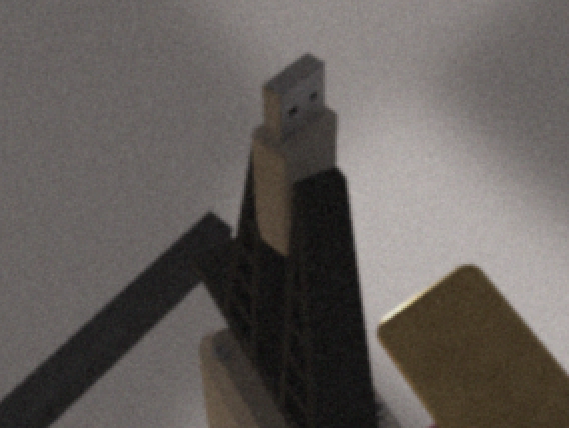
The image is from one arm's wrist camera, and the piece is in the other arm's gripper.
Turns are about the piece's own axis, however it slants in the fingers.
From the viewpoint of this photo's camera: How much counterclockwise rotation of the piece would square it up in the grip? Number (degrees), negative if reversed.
-18
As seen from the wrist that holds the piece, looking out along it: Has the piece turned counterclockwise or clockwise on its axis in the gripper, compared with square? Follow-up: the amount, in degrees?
18° clockwise
